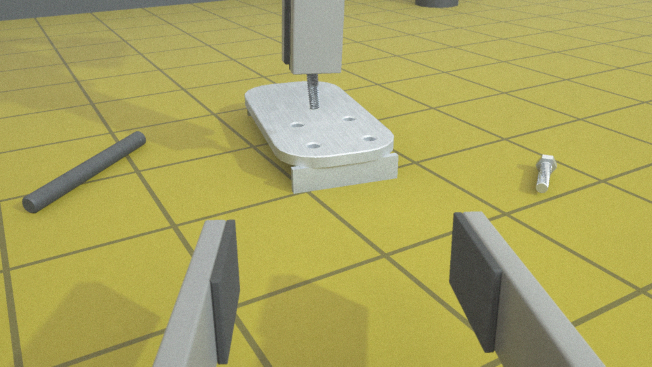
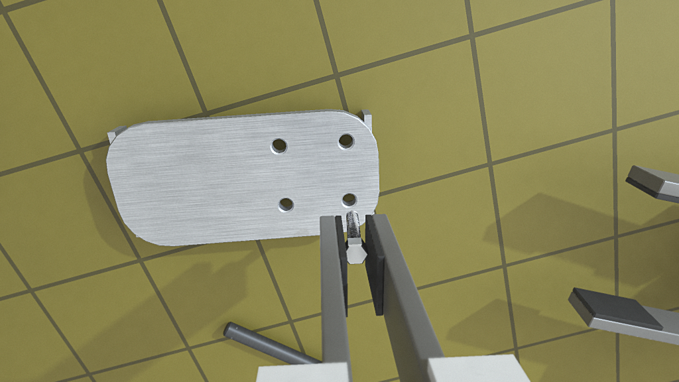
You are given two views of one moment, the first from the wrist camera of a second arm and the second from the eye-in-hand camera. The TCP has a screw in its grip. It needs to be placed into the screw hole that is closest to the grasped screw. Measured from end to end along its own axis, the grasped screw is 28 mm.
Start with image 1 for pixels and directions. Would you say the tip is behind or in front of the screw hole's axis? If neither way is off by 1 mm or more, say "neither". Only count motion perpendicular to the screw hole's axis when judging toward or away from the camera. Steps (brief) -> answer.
Image 1: tip at (314, 108), screw hole at (313, 145)
Image 2: tip at (352, 215), screw hole at (349, 200)
Let g be the gap along the axis, d the offset away from image 1's camera, and s the offset to the right in image 1
s ≈ 0.7 mm
In image 1 it looks 15.6 mm out along the axis: 0.93 g + 0.38 d = 15.6
In image 2 it looks 0.1 mm across the axis (right is positive): -0.92 d + 0.39 s = 0.1
Solving: g = 16.7 mm, d = 0.2 mm
=> neither
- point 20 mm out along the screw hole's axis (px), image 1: (312, 101)
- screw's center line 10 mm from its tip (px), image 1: (312, 85)
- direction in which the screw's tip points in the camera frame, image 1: [0.06, 0.91, 0.41]
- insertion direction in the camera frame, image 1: [0.01, 0.90, 0.44]
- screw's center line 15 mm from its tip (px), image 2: (353, 235)
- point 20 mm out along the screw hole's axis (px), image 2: (353, 221)
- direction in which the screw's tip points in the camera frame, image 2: [-0.01, -0.42, 0.91]
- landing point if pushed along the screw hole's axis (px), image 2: (349, 199)
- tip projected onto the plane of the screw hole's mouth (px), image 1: (315, 145)
